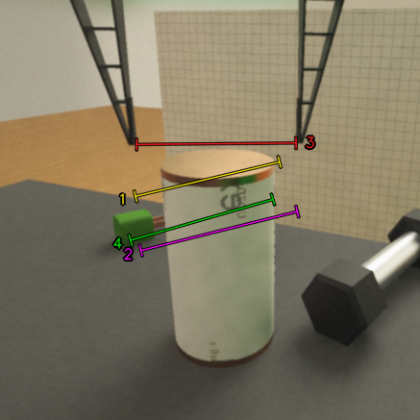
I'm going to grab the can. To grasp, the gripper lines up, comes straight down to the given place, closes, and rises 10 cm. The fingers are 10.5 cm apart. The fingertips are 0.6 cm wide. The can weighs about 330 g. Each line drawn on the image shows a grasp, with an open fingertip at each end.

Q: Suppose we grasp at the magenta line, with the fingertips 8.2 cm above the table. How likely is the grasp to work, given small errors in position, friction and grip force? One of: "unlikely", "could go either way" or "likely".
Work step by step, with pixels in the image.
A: Open fingertips: [140, 250] and [297, 211]
Way in: clear.
The fingers overlap it by 4.0 cm from their tips.
Width at the pads: 6.4 cm
Once gripped, the pads press on it about 10° from head-on.
Weight: about 330 g
Center of mass: [222, 254], 0.8 cm horizontally from the middle of where it's gripped
The pads can hold that.
Answer: likely
